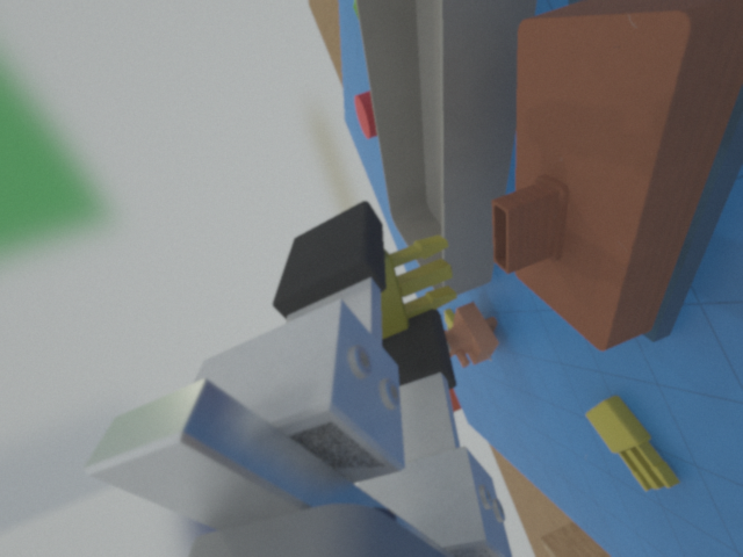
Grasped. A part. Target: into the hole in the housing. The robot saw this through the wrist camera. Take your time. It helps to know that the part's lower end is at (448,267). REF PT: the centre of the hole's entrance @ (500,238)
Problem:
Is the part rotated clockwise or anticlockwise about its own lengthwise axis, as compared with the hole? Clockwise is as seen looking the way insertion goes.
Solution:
anticlockwise
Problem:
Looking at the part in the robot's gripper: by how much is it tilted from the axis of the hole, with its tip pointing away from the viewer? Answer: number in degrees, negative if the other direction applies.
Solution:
3
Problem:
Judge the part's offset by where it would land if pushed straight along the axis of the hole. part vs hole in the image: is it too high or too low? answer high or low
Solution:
low
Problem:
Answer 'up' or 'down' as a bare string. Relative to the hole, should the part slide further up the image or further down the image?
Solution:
up
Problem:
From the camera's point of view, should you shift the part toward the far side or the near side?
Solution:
The far side
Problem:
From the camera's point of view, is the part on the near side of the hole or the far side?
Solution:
The near side.
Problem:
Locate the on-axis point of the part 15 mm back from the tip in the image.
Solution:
(403,285)
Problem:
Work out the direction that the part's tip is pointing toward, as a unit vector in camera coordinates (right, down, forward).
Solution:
[0.92, -0.36, 0.14]
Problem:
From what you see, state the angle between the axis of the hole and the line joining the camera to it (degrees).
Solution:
64
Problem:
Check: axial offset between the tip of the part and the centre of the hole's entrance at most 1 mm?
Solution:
no
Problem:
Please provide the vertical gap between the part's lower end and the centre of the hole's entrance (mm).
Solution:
25
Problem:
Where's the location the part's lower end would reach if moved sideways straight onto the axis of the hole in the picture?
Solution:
(434,263)
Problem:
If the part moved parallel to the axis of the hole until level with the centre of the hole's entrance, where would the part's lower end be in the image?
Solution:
(521,238)
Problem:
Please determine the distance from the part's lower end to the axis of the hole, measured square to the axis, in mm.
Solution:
13
